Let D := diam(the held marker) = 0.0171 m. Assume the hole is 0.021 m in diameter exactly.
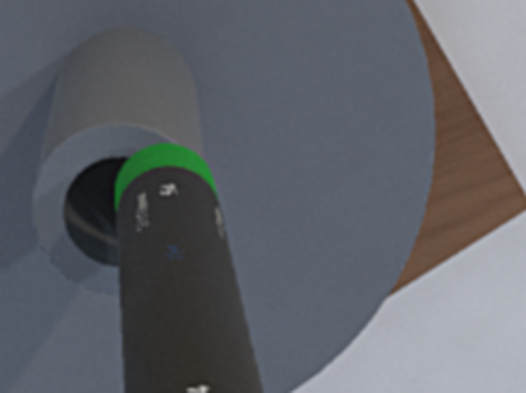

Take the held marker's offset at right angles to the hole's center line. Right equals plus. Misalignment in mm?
7.8 mm

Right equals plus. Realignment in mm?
-7.8 mm

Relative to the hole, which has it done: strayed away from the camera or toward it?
toward

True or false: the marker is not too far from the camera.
True

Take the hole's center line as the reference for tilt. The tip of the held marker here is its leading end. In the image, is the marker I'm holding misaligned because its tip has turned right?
No
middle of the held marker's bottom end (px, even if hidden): [164, 190]
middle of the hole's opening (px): [120, 213]
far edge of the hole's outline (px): [120, 267]
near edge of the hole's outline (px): [120, 156]
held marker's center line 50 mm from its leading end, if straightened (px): [169, 314]
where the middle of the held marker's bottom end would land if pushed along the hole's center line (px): [163, 171]
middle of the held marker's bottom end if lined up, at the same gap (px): [119, 233]
